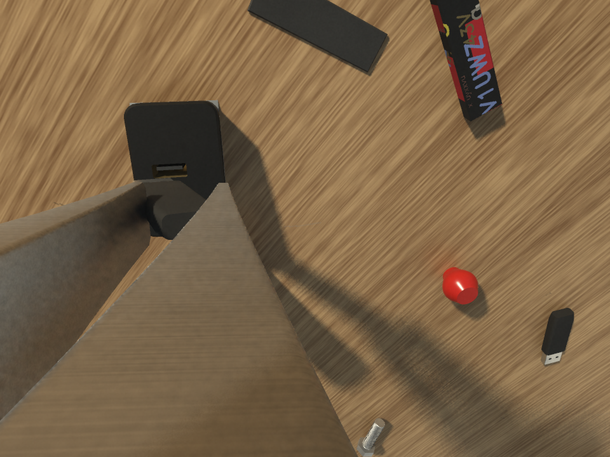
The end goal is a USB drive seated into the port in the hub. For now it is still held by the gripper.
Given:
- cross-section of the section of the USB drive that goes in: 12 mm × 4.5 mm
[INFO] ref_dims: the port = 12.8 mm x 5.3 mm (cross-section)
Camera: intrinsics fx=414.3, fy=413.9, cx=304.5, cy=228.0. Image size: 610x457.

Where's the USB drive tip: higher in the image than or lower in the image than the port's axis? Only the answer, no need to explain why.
Lower
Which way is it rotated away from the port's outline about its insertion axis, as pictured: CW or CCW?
CW
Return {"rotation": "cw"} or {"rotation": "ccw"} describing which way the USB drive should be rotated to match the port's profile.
{"rotation": "ccw"}
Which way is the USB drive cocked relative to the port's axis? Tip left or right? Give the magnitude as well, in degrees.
Left, 19°
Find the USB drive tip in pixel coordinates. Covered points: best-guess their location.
(152, 185)
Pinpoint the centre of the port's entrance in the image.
(169, 170)
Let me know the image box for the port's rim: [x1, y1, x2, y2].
[151, 163, 187, 178]
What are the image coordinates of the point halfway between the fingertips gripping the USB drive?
(184, 212)
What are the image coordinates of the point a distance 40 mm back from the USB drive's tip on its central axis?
(181, 214)
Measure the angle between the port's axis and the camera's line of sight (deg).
13°
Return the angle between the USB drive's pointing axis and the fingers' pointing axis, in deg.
25°
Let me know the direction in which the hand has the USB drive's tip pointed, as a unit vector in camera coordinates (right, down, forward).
[-0.49, -0.27, 0.83]
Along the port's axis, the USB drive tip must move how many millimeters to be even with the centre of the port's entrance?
Hard to tell from nearly end-on: roughly 13 to 31 mm. A look from the side would help.
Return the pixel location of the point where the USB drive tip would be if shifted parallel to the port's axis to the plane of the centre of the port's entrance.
(162, 173)
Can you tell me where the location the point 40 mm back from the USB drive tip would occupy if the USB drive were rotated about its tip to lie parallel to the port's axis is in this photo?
(123, 219)
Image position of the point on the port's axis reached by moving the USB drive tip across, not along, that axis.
(160, 182)
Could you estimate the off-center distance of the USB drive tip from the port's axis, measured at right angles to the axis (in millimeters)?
3 mm
